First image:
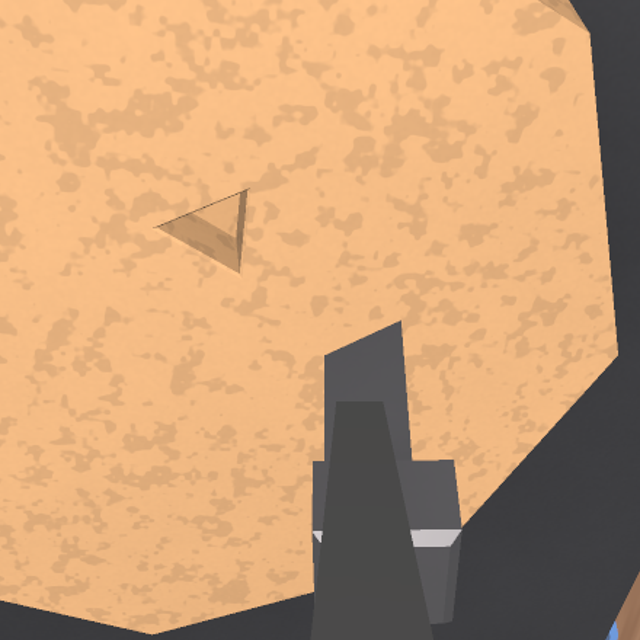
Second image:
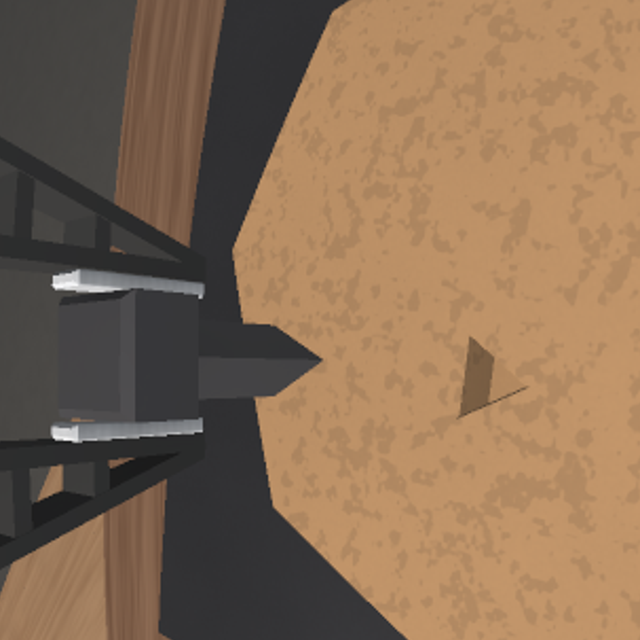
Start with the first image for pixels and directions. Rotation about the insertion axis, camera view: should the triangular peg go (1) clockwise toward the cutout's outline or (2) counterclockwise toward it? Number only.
1
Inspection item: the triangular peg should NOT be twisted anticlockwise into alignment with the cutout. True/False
True
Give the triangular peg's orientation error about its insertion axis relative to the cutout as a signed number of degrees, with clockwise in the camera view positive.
-8°
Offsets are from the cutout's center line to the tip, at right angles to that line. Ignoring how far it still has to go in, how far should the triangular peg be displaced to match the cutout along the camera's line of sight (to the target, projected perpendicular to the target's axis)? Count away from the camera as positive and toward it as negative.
-3.6 mm
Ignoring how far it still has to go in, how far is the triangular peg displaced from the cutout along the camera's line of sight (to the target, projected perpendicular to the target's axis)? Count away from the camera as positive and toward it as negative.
+3.6 mm
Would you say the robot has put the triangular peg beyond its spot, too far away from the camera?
Yes
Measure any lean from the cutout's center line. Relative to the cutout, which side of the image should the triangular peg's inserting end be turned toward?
Left
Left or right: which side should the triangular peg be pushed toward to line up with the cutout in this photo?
left
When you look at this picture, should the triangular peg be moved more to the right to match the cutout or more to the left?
left
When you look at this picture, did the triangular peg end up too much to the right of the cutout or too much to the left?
right
